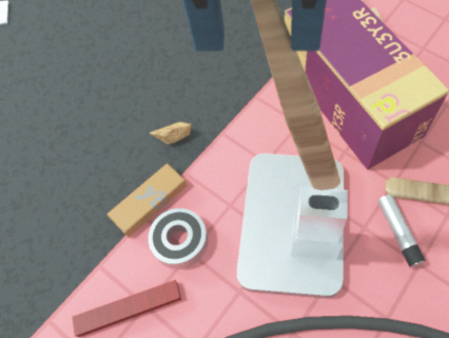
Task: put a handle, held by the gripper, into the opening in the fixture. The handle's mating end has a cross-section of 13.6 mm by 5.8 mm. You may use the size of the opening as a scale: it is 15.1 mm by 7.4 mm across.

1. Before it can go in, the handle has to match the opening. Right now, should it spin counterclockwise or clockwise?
clockwise

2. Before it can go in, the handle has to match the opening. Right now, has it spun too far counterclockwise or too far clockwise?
counterclockwise

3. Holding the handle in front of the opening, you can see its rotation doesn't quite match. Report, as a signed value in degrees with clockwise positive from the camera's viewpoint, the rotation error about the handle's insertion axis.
-5.9 degrees

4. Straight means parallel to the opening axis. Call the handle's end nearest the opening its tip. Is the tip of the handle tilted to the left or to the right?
The tip is tilted to the right.

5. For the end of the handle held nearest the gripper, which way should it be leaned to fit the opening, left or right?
right

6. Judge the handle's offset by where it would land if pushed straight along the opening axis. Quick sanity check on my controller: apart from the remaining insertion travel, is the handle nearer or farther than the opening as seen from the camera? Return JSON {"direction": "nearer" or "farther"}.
{"direction": "farther"}
